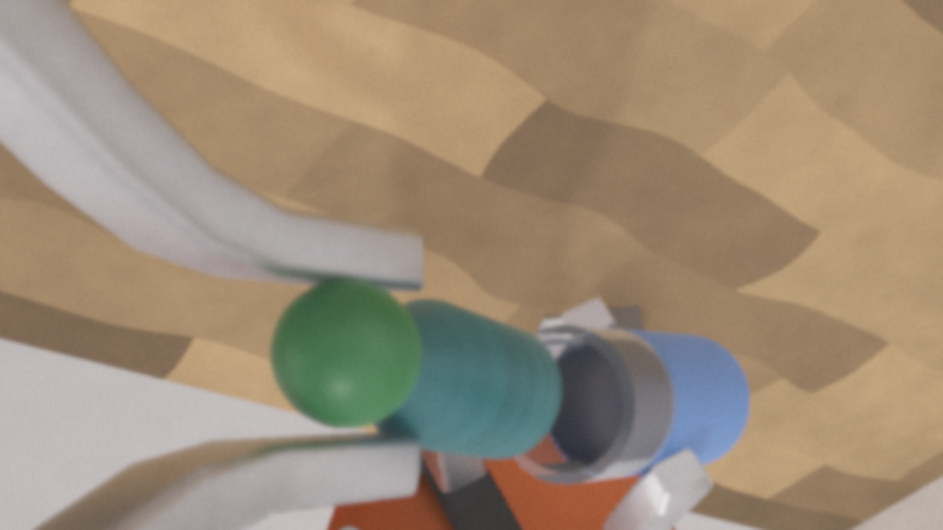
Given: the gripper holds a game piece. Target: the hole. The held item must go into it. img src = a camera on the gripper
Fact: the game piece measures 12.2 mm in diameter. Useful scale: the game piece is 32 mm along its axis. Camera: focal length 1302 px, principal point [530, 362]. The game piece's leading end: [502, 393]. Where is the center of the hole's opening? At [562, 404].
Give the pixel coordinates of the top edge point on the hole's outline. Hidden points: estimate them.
[560, 337]

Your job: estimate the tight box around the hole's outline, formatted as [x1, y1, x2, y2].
[504, 337, 623, 472]

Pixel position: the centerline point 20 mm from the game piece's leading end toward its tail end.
[390, 365]

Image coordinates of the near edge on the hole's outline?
[623, 403]

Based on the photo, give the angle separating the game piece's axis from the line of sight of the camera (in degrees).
27 degrees

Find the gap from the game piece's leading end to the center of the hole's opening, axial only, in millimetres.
10 mm

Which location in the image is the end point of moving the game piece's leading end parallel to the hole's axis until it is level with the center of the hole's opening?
[554, 392]

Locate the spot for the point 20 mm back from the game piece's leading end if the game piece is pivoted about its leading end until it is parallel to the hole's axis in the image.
[370, 395]

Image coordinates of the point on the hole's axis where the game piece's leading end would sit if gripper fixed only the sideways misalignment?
[510, 406]

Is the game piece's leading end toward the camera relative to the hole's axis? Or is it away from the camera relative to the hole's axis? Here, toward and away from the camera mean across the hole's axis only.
away

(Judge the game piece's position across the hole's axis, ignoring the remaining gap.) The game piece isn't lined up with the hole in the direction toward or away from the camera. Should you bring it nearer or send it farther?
Nearer

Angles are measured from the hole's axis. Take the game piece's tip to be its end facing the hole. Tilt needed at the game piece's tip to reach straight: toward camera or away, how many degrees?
Toward, 5°

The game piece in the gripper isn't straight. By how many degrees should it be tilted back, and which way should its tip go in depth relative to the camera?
5°, tip toward the camera

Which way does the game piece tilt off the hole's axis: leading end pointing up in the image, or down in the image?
down
